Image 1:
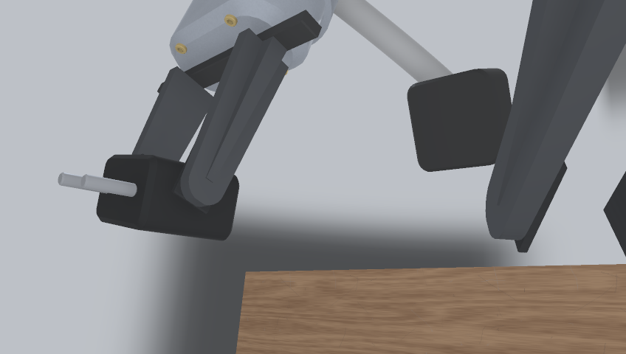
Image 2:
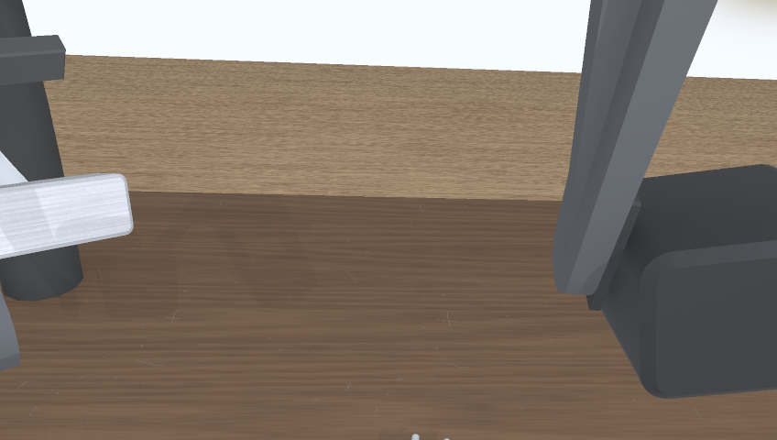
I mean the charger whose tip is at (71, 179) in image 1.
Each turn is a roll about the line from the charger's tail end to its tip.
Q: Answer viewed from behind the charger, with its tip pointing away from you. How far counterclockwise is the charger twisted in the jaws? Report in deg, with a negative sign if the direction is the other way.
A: 11

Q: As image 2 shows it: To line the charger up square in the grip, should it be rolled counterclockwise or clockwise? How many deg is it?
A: Clockwise, 11°

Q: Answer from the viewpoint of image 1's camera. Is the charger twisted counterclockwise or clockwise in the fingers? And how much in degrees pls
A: Clockwise, 11°

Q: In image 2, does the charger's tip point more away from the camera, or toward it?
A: Away
